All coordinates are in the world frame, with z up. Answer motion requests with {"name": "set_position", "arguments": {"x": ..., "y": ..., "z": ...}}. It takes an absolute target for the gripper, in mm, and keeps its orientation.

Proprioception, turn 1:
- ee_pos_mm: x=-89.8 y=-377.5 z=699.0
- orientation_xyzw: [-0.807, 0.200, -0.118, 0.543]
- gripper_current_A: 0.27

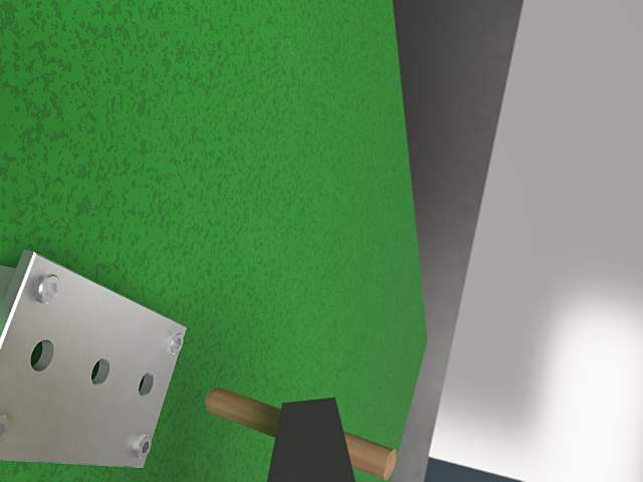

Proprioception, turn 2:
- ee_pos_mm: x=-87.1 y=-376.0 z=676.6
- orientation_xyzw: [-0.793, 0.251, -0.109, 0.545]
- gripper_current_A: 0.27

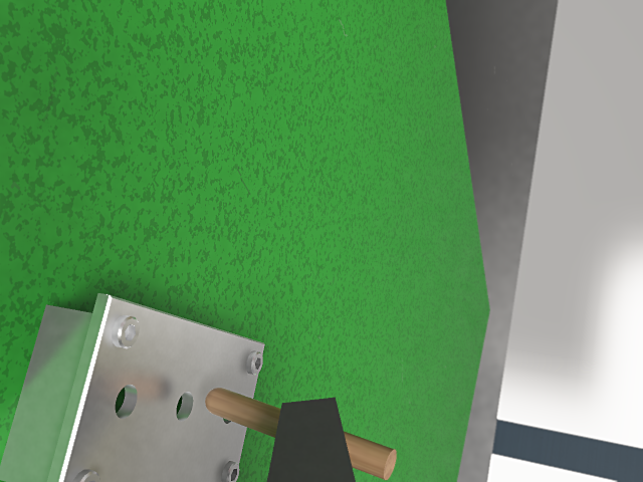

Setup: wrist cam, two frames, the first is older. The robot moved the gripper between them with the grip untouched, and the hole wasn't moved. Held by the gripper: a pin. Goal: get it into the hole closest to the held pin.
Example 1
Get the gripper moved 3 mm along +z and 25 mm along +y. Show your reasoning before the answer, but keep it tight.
Now at x=-87.1 y=-376.0 z=676.6
Move by x=0.0 y=25.0 z=3.0
x: -87.1 + 0.0 = -87.1
y: -376.0 + 25.0 = -351.0
z: 676.6 + 3.0 = 679.6
So: {"name": "set_position", "arguments": {"x": -87.1, "y": -351.0, "z": 679.6}}

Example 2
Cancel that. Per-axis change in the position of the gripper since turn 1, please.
x=2.7 y=1.5 z=-22.4

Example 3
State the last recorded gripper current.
0.27 A
